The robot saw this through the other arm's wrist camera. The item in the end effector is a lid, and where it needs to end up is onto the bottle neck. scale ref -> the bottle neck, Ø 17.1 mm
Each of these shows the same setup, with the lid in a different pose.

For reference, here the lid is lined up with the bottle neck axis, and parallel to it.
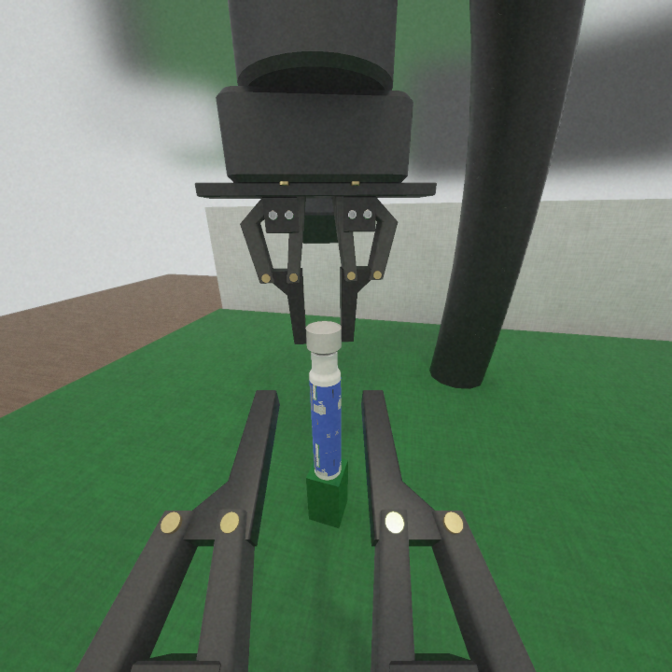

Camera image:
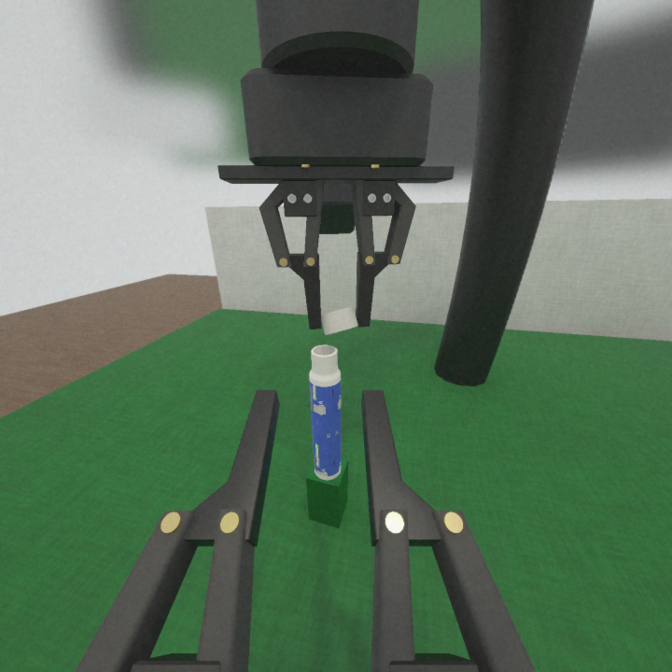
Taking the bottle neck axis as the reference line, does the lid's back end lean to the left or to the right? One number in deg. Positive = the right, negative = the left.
-15

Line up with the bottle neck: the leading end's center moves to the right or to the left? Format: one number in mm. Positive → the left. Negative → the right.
+11.5

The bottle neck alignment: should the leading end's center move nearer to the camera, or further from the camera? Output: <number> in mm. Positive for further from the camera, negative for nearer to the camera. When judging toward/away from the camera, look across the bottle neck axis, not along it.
-4.6
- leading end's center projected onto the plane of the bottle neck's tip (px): [341, 347]

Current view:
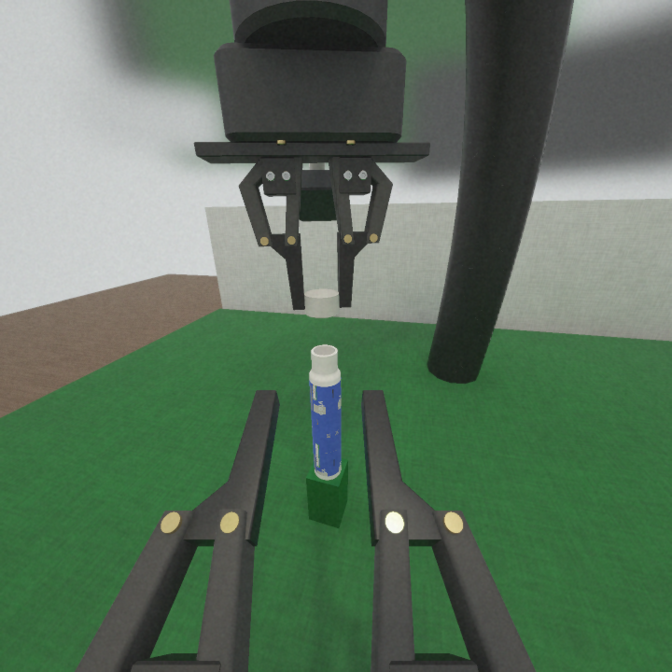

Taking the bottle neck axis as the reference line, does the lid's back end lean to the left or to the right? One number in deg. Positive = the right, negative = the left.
-1

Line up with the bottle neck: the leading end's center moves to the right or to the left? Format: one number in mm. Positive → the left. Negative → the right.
-0.5

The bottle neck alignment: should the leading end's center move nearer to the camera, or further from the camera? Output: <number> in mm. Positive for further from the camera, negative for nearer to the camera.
-11.8
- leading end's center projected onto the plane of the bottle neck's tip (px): [323, 342]

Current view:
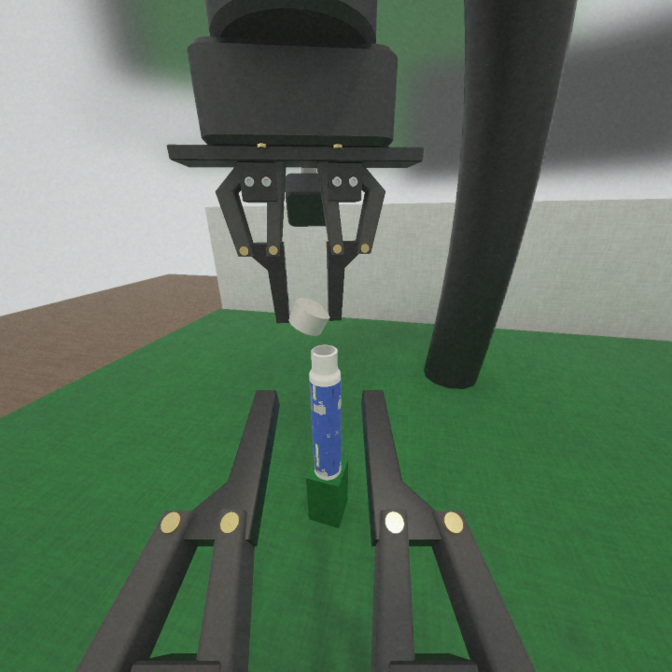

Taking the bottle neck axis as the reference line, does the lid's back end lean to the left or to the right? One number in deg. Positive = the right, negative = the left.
+28

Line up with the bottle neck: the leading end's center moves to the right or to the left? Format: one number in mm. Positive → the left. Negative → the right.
-11.6

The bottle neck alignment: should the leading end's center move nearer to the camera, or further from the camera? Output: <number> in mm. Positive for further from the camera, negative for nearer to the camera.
+0.3
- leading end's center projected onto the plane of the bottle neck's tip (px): [306, 351]

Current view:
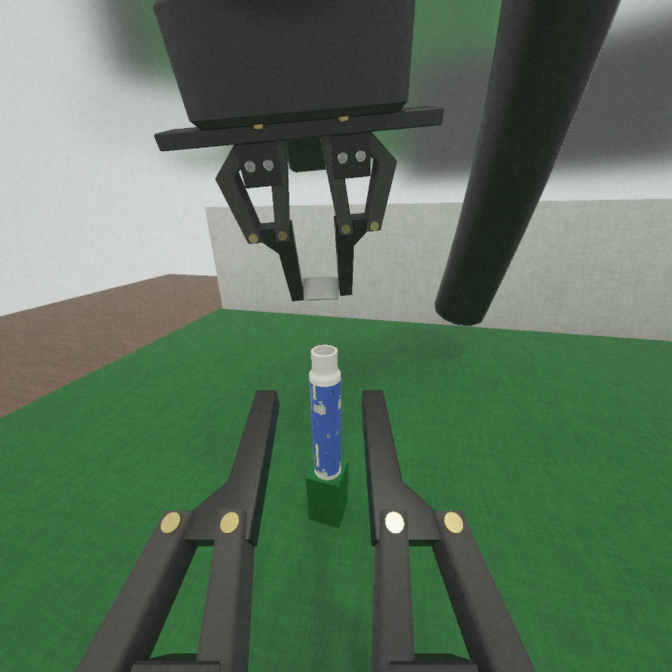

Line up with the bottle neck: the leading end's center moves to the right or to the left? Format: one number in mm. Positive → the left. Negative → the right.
-0.8

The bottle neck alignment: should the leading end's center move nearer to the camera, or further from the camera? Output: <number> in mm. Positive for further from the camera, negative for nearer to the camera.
-8.2
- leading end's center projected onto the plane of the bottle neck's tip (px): [322, 345]

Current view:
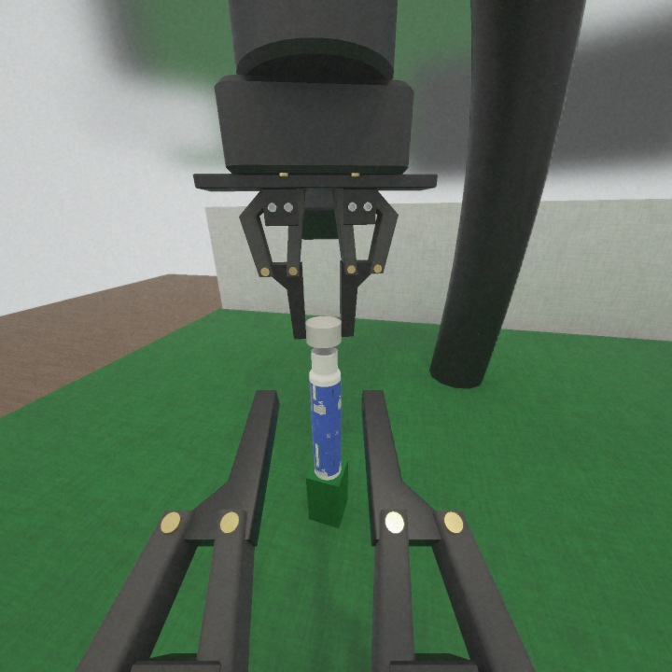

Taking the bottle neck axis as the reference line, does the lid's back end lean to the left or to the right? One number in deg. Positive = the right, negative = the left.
0

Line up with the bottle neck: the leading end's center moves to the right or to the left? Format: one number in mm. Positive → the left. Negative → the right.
0.0

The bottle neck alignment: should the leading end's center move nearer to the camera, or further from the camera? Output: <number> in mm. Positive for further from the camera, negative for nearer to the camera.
+0.1
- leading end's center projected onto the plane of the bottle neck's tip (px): [324, 350]

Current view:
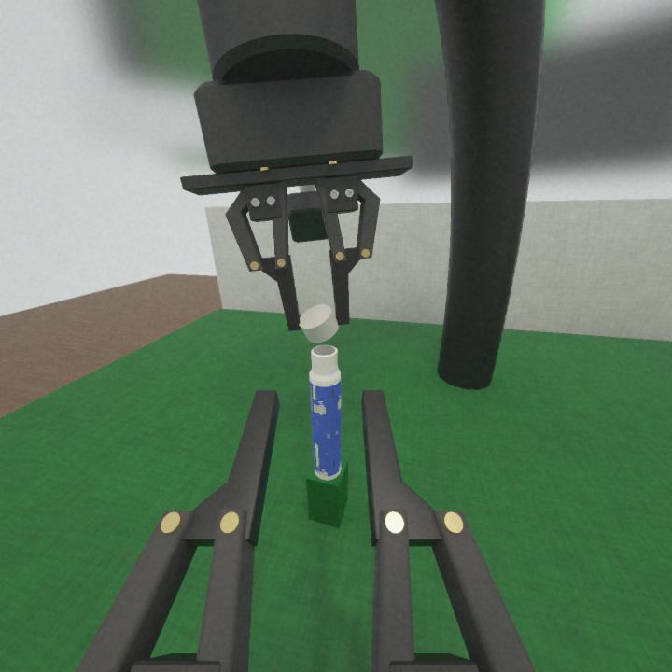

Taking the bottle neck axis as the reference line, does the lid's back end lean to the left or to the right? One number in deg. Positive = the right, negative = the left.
-22

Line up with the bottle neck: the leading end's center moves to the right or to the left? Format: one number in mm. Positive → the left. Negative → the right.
-0.5

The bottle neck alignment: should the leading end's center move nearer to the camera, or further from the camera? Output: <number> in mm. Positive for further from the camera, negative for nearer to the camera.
-6.1
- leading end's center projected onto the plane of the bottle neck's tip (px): [323, 346]
